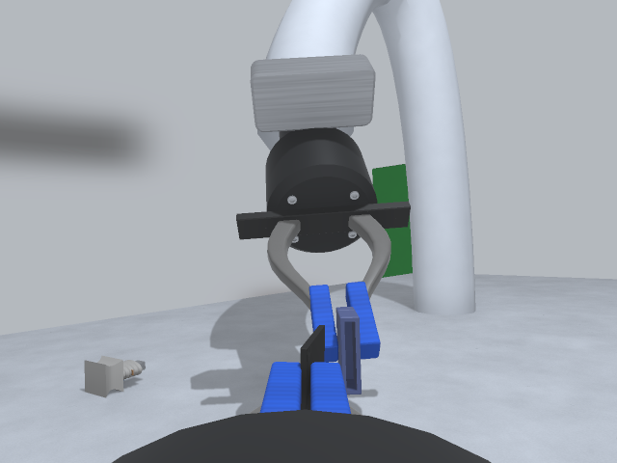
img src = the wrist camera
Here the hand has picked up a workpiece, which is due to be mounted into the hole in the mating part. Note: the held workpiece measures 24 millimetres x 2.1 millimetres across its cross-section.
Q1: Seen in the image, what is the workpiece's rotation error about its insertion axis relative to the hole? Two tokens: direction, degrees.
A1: clockwise 3

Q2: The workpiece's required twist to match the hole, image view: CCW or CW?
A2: CCW

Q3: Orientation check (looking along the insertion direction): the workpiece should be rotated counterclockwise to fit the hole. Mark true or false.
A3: True

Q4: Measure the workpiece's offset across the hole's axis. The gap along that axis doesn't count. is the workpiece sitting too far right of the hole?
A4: no

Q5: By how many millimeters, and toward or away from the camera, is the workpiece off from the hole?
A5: 3.3 mm toward the camera.

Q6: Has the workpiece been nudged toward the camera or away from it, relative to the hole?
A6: Toward it

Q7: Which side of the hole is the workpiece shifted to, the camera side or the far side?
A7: The camera side, 3.3 mm.

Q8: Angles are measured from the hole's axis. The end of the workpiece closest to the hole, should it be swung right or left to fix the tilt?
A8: It should be swung left.

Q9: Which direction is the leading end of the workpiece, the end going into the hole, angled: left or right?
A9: right

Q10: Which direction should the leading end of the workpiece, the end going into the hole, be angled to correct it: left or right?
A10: left
